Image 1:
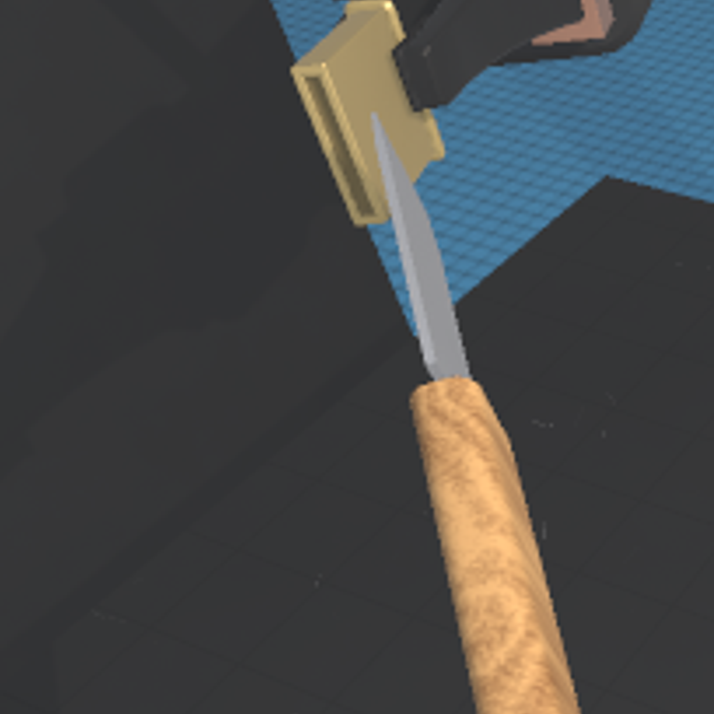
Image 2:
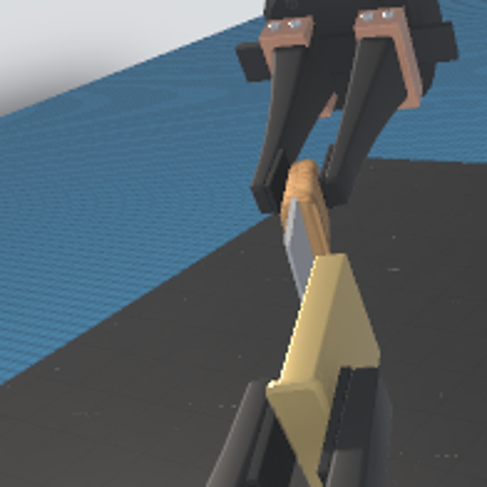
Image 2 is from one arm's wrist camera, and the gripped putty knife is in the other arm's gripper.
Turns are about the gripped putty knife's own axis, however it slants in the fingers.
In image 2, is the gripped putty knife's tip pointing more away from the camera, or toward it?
toward
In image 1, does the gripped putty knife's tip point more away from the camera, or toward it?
away
